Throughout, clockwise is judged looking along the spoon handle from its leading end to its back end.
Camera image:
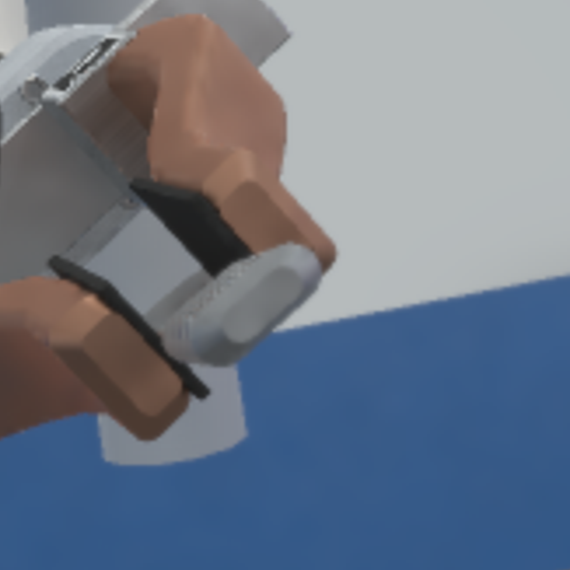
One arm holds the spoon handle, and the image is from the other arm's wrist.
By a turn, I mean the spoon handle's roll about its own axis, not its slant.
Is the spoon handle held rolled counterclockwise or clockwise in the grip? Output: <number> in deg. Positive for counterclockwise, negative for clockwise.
-3
